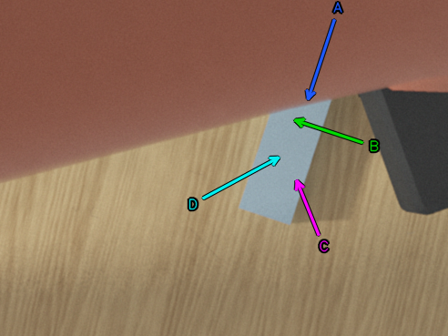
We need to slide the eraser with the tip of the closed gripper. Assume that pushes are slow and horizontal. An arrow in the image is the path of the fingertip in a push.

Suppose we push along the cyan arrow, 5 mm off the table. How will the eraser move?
It slides, and turns counterclockwise by about 30° (seen from above).
